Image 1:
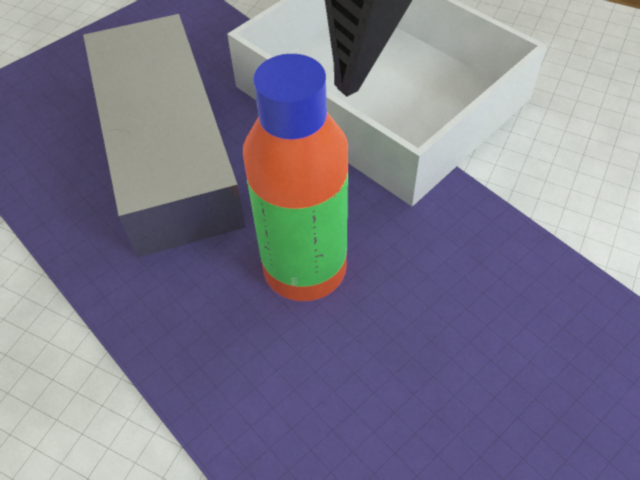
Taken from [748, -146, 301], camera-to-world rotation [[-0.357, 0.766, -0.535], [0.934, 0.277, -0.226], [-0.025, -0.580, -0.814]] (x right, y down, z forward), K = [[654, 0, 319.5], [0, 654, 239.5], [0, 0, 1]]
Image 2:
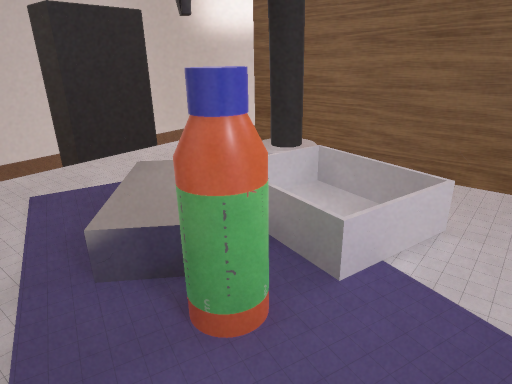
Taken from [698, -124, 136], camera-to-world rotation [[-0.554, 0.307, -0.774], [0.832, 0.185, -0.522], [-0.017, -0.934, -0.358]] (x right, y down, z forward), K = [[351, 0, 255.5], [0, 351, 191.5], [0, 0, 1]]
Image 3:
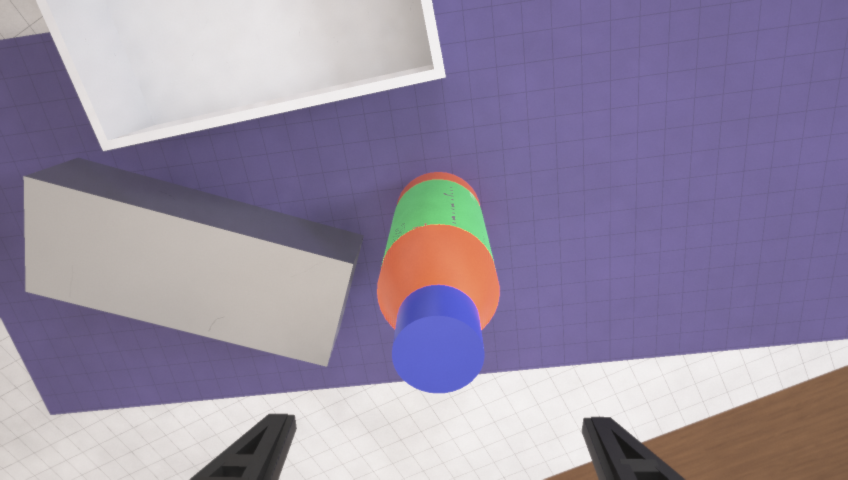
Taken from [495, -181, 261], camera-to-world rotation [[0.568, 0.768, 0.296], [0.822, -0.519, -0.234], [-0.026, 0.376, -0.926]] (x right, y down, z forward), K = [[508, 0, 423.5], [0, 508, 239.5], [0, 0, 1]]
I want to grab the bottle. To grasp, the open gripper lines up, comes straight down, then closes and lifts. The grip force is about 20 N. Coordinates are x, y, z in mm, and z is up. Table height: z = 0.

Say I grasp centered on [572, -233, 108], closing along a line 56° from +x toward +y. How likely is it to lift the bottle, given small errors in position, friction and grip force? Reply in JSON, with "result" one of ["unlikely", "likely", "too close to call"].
{"result": "likely"}
